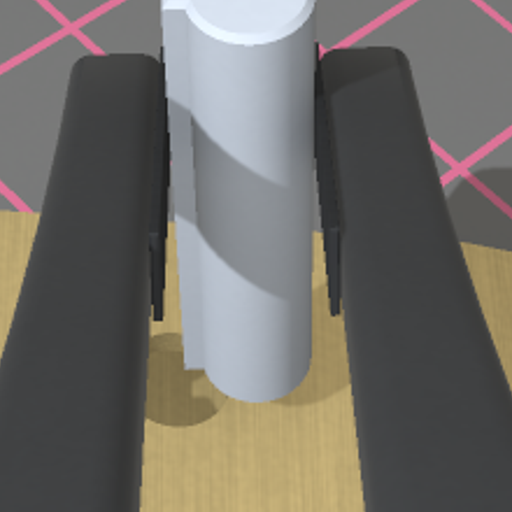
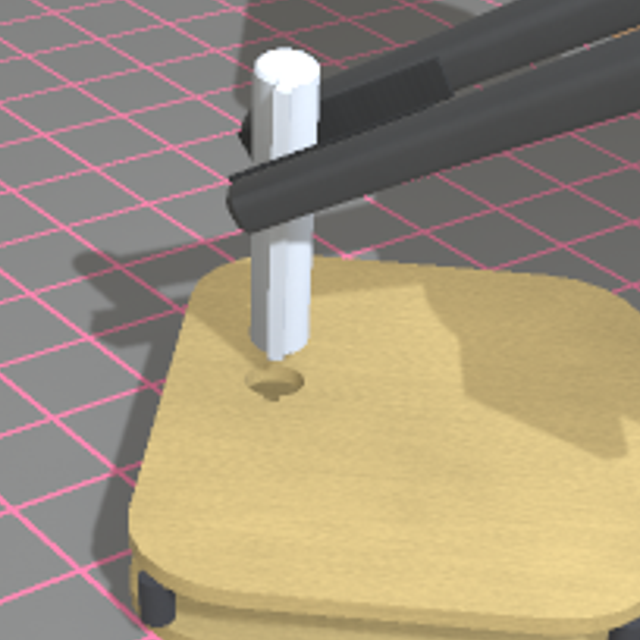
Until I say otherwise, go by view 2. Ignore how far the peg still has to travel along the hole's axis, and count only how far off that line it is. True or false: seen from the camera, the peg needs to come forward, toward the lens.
True
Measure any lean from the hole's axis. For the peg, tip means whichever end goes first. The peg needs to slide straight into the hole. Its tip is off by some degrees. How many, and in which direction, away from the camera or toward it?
9 degrees, away from the camera.
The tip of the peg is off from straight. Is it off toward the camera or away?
away
